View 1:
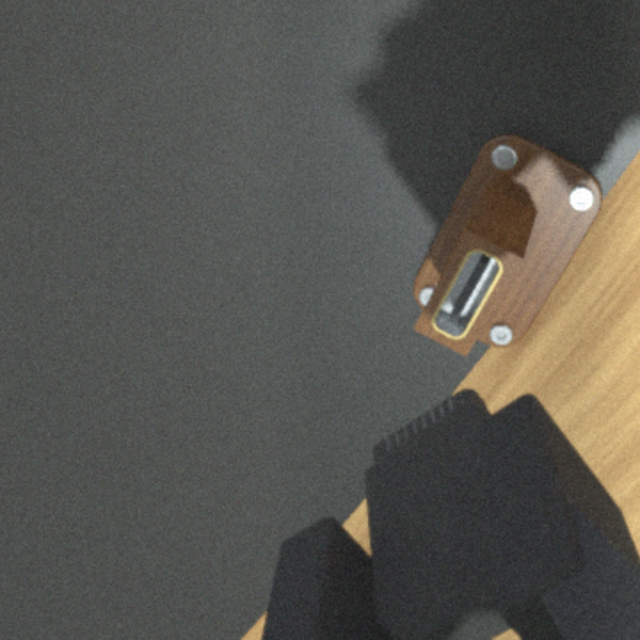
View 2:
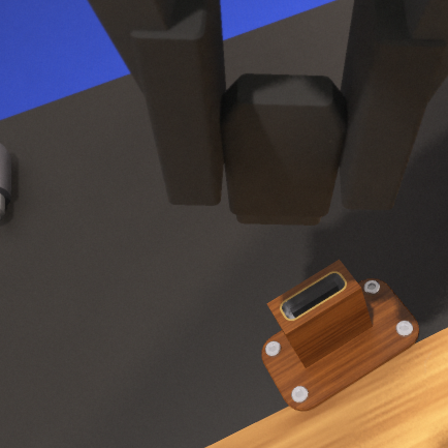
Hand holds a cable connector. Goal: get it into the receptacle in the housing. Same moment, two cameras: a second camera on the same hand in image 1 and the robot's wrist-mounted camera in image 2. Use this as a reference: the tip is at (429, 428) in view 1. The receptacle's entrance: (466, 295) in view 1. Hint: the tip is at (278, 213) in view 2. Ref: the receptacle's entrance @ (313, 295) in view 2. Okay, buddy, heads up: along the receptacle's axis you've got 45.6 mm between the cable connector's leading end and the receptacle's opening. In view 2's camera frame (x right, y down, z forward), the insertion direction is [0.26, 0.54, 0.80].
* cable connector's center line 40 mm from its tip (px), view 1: (463, 603)
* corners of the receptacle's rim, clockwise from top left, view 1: (473, 248), (503, 264), (459, 340), (431, 325)
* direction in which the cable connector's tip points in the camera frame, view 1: [-0.04, -0.35, 0.93]
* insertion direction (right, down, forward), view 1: [0.31, -0.37, 0.88]
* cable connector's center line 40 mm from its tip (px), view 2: (284, 108)
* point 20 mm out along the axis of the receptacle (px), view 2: (298, 261)
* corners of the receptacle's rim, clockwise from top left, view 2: (279, 305), (336, 270), (347, 285), (289, 321)
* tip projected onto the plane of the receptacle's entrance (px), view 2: (317, 303)
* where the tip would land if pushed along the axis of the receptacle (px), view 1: (478, 302)

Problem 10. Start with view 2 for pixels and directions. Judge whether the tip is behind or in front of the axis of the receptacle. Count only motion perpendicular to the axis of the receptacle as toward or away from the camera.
in front

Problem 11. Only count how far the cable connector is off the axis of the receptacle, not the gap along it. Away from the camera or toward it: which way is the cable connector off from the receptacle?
toward

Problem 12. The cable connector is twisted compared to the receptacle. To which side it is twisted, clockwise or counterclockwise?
Clockwise

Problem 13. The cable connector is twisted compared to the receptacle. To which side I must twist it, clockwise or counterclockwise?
Counterclockwise

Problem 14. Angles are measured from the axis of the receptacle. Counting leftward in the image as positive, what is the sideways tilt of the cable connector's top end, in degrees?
-12°

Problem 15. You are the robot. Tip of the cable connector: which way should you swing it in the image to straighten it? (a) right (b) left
a

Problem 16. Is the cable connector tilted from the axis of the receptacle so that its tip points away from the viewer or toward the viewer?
away

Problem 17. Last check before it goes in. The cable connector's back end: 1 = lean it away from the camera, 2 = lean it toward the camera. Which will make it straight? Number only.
1
